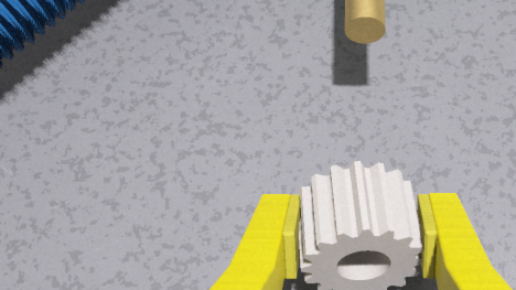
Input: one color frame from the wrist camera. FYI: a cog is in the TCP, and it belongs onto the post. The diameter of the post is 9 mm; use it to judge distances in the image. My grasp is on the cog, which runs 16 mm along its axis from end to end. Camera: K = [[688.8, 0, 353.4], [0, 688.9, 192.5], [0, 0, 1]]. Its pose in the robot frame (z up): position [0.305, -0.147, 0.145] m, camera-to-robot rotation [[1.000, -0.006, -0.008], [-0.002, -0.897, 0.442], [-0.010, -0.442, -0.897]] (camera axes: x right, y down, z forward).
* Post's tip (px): [365, 30]
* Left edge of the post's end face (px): [344, 30]
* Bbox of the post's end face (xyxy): [344, 16, 385, 43]
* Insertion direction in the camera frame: [0.00, -0.90, 0.44]
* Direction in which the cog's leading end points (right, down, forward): [-0.10, -0.78, 0.61]
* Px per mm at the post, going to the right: 4.5
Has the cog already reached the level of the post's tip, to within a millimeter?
No
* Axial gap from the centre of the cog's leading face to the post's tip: 0.0368 m
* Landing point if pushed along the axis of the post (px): [354, 56]
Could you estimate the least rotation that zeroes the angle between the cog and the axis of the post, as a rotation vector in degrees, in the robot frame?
[12, 0, -6]
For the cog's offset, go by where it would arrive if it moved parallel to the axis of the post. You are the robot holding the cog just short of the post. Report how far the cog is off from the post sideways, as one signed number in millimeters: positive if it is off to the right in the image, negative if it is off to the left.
-2.4 mm
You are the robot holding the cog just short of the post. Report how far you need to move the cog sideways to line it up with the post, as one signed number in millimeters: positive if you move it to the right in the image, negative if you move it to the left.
+2.4 mm
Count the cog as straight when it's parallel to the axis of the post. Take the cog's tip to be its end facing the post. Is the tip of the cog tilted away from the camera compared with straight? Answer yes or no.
yes
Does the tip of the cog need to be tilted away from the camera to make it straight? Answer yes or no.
no
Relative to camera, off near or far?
Far
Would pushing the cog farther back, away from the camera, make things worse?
Yes
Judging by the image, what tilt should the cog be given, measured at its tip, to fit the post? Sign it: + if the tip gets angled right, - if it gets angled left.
6°
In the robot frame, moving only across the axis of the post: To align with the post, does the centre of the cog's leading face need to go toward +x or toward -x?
+x
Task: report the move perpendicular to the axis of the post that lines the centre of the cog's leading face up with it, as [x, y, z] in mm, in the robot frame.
[2.3, 0.0, 9.3]
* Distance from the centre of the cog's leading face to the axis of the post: 0.0096 m
